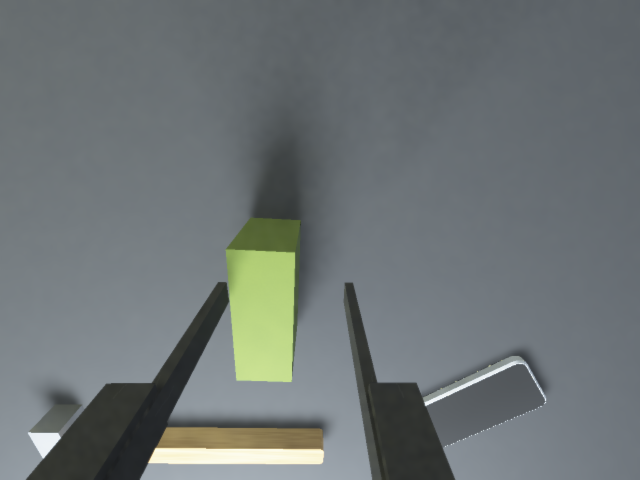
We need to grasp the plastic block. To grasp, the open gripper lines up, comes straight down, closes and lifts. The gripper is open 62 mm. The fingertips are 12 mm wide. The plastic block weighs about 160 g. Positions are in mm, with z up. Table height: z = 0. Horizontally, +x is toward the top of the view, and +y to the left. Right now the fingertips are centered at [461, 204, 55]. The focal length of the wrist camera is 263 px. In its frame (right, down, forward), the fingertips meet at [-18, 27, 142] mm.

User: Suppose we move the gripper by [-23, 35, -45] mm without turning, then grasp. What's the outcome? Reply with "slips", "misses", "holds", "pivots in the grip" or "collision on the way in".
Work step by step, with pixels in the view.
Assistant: Open fingertips: [203, 283] and [288, 283]
Their height above the table: 11 mm
Way in: a finger hits the plastic block at [287, 330].
Answer: collision on the way in

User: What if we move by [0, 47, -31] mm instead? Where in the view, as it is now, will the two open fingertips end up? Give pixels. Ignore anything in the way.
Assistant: [171, 264] and [267, 264]

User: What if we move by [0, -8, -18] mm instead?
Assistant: [250, 274] and [353, 274]
